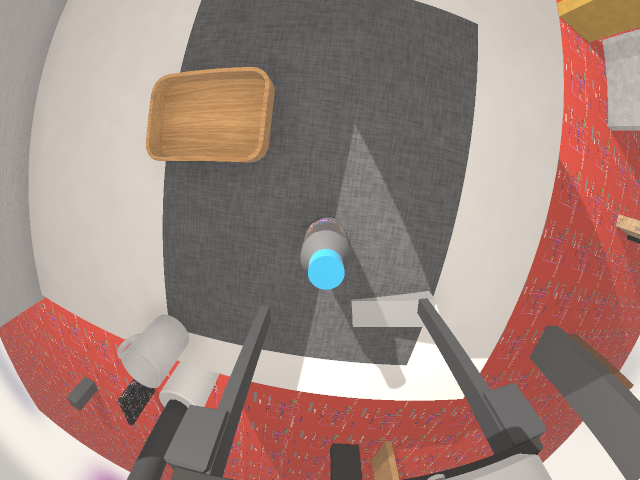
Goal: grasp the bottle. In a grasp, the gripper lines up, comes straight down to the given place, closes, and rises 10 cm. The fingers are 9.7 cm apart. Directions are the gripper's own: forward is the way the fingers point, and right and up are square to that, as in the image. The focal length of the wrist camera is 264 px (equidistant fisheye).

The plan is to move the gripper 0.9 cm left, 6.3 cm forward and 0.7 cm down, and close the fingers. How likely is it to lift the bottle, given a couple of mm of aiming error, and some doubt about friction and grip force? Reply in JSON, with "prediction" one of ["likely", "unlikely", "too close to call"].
{"prediction": "unlikely"}

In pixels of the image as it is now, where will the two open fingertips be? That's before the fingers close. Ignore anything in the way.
[274, 283] and [385, 279]

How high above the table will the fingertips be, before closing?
9.2 cm
